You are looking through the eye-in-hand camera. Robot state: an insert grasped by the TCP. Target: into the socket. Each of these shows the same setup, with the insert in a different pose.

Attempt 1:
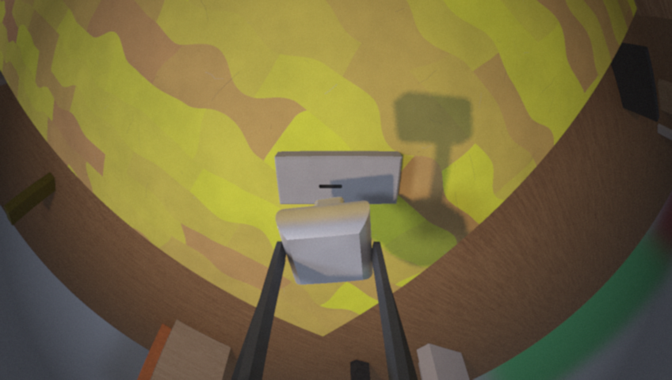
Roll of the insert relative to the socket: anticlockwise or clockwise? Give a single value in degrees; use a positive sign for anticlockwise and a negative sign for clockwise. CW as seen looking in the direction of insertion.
+7

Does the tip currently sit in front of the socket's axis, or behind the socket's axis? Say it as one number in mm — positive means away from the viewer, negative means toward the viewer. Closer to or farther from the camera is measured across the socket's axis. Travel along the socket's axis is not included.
-2.8

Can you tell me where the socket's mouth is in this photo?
(330, 186)

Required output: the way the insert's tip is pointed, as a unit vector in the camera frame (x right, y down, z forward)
[0.00, -0.47, 0.88]

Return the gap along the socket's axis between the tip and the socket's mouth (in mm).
27.2 mm

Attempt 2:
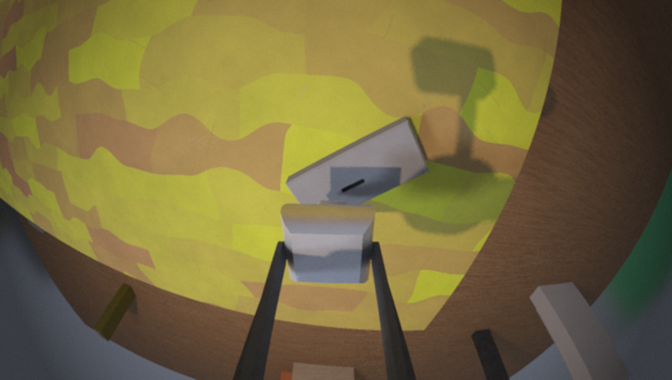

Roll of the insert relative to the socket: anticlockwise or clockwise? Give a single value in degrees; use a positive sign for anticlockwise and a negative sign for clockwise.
-29

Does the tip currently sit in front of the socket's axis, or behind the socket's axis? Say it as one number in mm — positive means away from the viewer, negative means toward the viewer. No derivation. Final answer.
+7.8

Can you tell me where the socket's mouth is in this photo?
(352, 185)

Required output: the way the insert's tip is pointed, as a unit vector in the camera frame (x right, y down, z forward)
[0.03, -0.42, 0.91]

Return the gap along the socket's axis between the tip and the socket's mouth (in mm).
11.1 mm

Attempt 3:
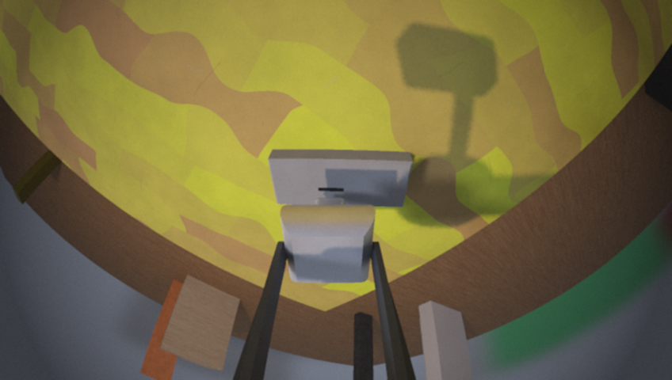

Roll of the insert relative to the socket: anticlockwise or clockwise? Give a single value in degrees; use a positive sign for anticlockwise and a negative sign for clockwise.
0

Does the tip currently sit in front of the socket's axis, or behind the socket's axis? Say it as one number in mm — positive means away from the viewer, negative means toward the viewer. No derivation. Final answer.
+2.2

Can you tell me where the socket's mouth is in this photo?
(331, 189)

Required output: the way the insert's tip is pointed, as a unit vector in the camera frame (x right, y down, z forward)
[0.00, -0.47, 0.88]

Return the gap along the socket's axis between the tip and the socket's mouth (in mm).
9.0 mm

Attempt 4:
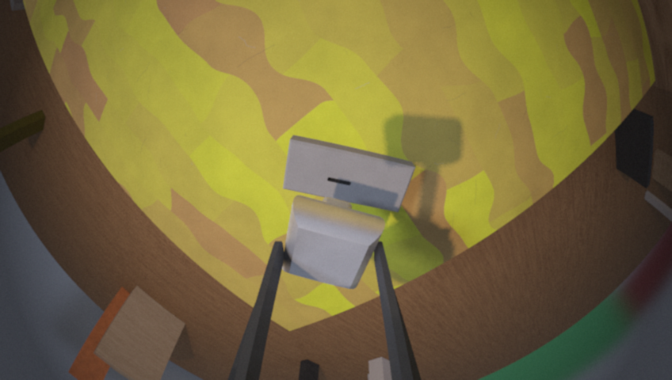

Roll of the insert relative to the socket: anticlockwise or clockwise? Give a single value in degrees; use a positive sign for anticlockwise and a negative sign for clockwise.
-2

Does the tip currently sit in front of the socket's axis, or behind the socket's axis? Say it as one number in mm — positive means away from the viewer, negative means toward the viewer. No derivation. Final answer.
+4.0

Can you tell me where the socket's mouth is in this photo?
(339, 181)

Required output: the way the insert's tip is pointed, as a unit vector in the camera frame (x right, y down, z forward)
[0.10, -0.45, 0.89]

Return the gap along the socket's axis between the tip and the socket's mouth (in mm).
25.6 mm

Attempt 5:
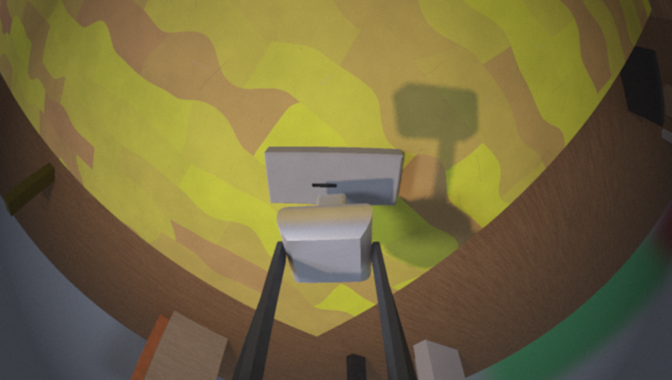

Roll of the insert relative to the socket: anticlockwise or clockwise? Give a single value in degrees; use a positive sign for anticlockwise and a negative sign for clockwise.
+5

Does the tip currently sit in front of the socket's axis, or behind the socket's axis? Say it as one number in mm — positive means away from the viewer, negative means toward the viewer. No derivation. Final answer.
+1.1

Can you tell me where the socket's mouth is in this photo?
(324, 185)

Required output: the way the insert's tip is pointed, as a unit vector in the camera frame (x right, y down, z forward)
[0.03, -0.52, 0.85]

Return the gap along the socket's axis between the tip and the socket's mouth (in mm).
13.0 mm

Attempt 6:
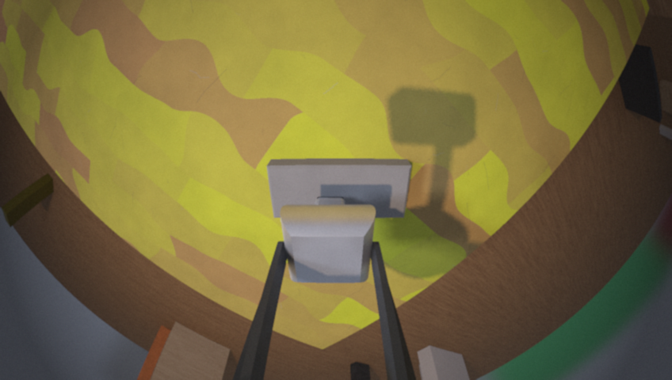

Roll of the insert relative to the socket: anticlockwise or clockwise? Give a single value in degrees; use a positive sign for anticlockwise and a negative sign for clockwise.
0

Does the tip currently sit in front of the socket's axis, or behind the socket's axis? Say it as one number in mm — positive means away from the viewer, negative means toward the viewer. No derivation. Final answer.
0.0

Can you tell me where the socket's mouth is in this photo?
(330, 198)

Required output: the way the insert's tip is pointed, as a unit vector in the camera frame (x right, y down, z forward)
[0.00, -0.47, 0.88]

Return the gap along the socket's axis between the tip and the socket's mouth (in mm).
0.9 mm
